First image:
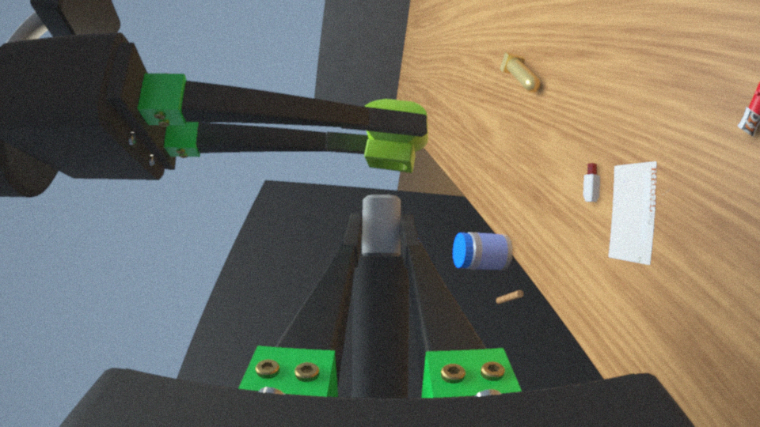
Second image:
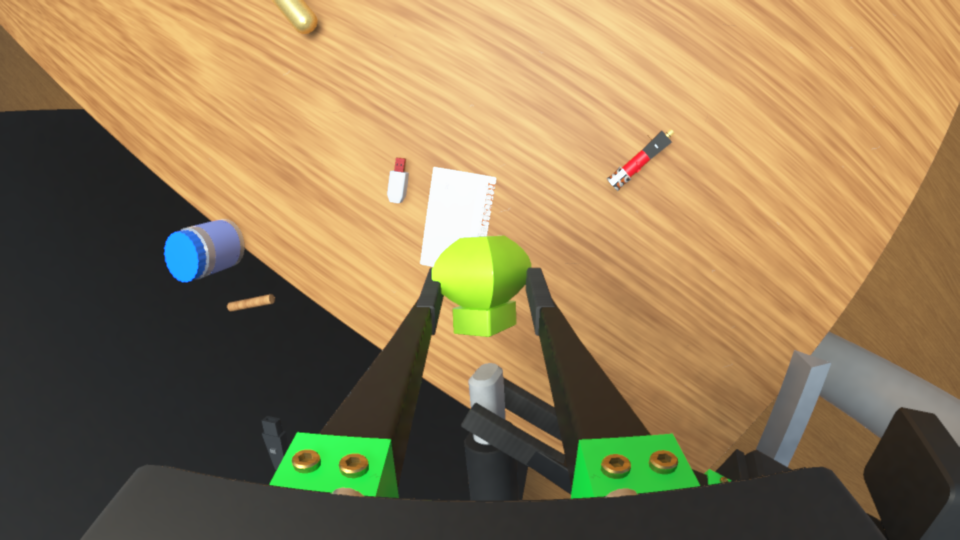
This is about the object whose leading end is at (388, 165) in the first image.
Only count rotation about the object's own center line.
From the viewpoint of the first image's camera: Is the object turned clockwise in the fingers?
no
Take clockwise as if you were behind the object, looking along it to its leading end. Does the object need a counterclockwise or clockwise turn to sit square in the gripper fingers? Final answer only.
counterclockwise
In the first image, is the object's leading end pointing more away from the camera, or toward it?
toward
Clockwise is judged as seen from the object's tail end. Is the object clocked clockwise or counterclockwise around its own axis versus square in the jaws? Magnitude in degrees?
clockwise, 28 degrees
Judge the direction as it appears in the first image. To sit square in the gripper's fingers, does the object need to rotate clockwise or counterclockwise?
clockwise
